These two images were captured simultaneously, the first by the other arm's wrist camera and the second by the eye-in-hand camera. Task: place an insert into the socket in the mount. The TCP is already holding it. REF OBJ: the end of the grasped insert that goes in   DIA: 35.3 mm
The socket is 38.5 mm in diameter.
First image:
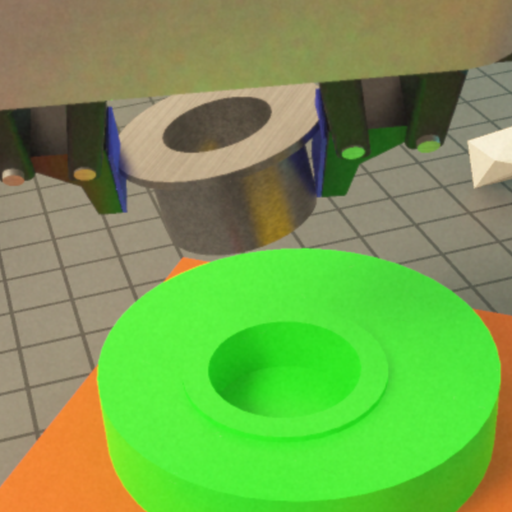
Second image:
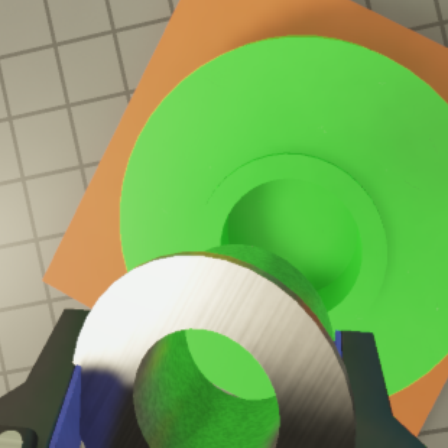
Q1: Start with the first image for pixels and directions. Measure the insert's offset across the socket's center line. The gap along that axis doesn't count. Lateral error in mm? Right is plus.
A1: -8.1 mm
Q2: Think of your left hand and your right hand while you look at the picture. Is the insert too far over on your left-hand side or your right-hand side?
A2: It's too far over on the left-hand side.
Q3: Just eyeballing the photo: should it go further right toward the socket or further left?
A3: It should go further right.
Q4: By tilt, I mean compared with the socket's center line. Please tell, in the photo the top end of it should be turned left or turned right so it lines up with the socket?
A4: right
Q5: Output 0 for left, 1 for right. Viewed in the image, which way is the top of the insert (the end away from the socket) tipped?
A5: 0
